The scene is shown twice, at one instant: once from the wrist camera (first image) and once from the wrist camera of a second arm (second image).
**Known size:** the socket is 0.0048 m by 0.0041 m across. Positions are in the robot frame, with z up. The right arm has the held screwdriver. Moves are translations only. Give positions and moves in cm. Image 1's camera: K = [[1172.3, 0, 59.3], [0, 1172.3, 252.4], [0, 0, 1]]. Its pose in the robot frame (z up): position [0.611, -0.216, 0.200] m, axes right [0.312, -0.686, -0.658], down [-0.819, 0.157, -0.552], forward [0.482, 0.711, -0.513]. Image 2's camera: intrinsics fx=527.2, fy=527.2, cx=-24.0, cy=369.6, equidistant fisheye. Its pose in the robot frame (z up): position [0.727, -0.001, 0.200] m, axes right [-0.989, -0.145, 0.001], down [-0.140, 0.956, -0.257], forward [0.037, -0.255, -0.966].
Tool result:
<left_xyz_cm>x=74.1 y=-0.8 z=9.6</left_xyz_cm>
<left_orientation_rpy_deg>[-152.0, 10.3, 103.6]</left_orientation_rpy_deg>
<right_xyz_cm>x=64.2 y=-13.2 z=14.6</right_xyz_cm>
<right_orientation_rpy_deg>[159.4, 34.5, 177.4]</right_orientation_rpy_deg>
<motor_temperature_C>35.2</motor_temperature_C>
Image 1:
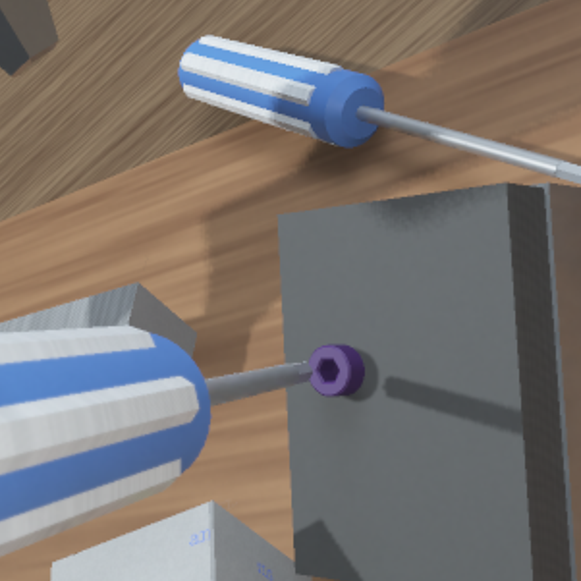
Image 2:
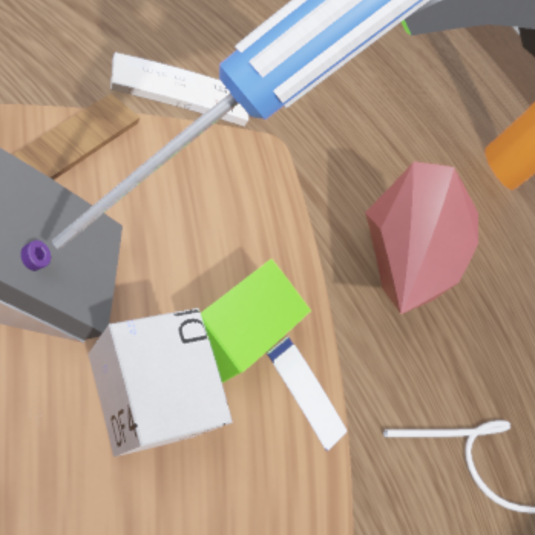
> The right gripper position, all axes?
x=64.2 y=-13.2 z=14.6
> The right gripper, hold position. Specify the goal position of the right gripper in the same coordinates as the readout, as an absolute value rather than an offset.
x=64.2 y=-13.2 z=14.6
